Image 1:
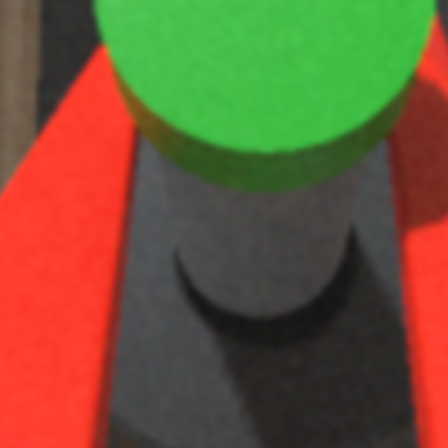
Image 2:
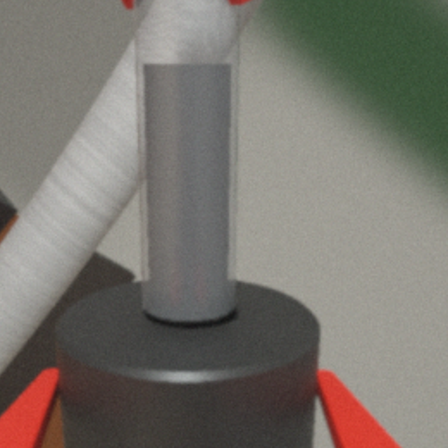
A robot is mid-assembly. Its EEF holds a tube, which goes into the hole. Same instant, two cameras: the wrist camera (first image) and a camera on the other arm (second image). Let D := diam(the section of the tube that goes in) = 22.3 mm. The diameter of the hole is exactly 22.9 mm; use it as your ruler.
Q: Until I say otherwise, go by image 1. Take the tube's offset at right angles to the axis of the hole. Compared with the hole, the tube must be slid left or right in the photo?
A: Right

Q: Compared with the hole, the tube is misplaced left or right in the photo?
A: Left

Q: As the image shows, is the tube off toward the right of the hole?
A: No

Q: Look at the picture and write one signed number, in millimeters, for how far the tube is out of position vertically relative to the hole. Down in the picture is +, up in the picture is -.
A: -2.9 mm

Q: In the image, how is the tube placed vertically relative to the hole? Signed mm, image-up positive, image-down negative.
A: +2.9 mm

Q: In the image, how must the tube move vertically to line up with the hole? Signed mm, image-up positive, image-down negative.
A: -2.9 mm
